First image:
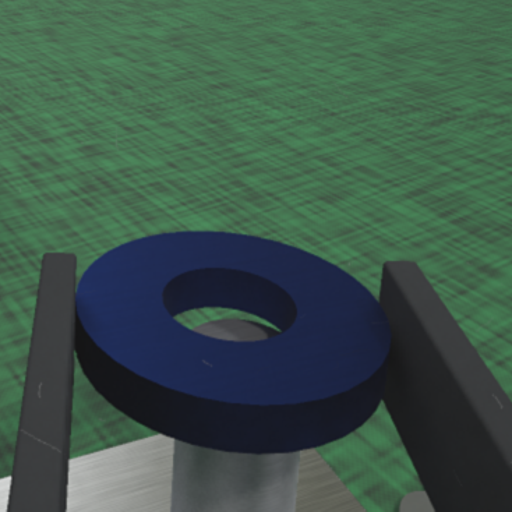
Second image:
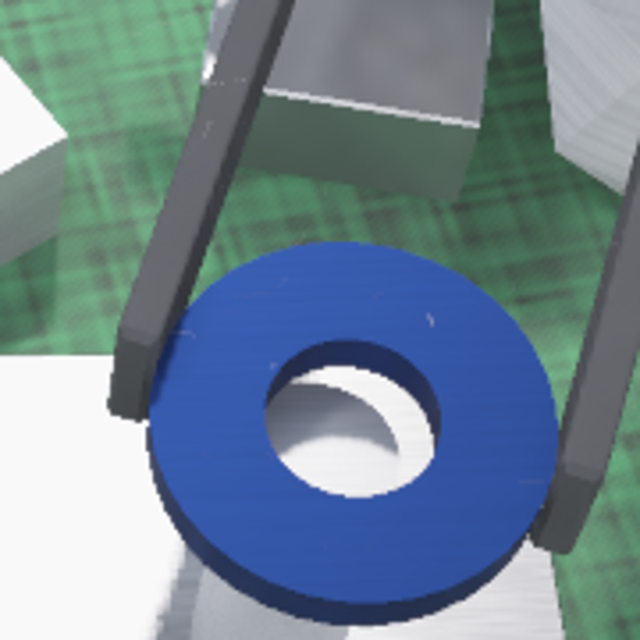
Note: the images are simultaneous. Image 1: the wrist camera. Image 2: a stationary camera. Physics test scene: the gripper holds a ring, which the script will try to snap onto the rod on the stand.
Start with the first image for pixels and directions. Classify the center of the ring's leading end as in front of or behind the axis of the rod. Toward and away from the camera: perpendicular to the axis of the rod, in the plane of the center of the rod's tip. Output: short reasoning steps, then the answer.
The first image: lower end at (225, 344), rod at (242, 357)
The second image: lower end at (345, 443), rod at (315, 455)
Let g be the gap along the axis, d the offset away from the first image's camera, and s the offset to the right in the first image
s ≈ -3.1 mm
In the first image it looks 1.7 mm out along the axis: 0.8 g + 0.6 d + 0.01 s = 1.7
In the second image it looks 2.5 mm out along the axis: 0.49 g - 0.84 d + 0.21 s = 2.5
Solving: g = 3.5 mm, d = -1.7 mm
Final answer: In front

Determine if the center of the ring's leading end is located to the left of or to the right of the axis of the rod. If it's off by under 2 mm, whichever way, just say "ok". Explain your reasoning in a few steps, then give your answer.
Lower end at (225, 344), rod at (242, 357)
Gap along the axis ≈ 3.4 mm
Pushed straight on, it lands at (224, 361)
Its miss has a component of 18.0 px to the left
Scale that way ≈ 5.89 px/mm
Offset = 18.0 / 5.89 = 3.1 mm
Final answer: Left

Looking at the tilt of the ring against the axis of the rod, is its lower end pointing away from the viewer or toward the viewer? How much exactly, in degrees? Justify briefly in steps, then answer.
Lower end at (225, 344)
10 mm back along its center line: (229, 290)
If it were straight, that would be at (229, 292)
The difference has a component of 1.8 px away from the viewer
At about 3.36 px/mm, that's 1.8 / 3.36 = 0.5 mm
Its top leans asin(0.5 / 10) = 3° that way, so its lower end points toward the viewer
Final answer: Toward, 3°
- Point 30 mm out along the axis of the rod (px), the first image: (254, 200)
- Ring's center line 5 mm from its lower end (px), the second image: (349, 427)
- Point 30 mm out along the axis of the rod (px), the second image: (346, 339)
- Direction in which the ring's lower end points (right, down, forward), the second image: [0.07, 0.50, 0.87]
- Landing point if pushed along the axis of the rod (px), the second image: (342, 456)
